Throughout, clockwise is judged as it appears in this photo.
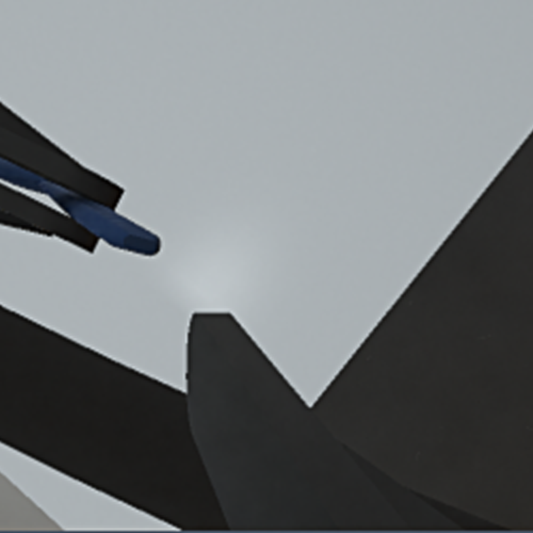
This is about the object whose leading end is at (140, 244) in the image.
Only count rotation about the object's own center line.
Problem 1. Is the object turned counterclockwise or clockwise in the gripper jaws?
counterclockwise
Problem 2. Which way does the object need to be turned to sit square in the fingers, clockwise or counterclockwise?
clockwise
